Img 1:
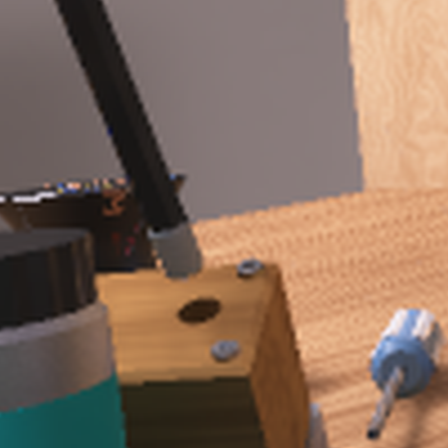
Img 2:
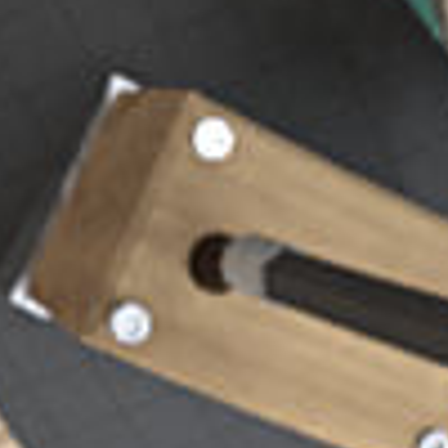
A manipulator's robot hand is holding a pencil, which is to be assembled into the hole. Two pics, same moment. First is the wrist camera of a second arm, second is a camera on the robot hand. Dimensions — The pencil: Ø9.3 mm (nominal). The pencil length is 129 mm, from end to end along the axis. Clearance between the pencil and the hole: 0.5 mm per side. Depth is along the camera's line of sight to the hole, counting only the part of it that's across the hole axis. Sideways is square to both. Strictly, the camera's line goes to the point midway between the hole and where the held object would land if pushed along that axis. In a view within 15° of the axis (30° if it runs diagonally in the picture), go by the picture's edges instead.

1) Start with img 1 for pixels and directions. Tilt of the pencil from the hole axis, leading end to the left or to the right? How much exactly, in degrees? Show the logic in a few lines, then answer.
Leading end at [185, 270]
50 mm back along its center line: [105, 67]
If it were straight, that would be at [129, 64]
The difference has a component of 25.0 px to the left
At about 5.0 px/mm, that's 25.0 / 5.0 = 5.0 mm
Its tail end leans asin(5.0 / 50) = 6° that way, so its leading end points to the right
So: right, 6 degrees
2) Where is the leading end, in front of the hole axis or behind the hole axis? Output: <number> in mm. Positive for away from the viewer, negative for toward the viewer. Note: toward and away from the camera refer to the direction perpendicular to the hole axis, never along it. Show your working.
Img 1: leading end at [185, 270], hole at [199, 310]
Img 2: leading end at [248, 263], hole at [217, 263]
Let g be the gap along the axis, d the offset away from img 1's camera, and s the offset to the right in img 1
s ≈ -0.6 mm
In img 1 it looks 9.2 mm out along the axis: 0.84 g + 0.54 d = 9.2
In img 2 it looks -1.6 mm across the axis (down is positive): 0.97 d + 0.26 s = -1.6
Solving: g = 11.9 mm, d = -1.5 mm
So: -1.5
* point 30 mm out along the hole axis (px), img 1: [168, 196]
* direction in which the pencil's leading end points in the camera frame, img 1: [0.28, 0.80, 0.53]
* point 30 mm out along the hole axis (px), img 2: [289, 289]
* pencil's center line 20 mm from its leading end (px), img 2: [312, 286]
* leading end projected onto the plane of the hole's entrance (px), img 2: [221, 253]
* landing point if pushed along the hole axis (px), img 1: [197, 315]
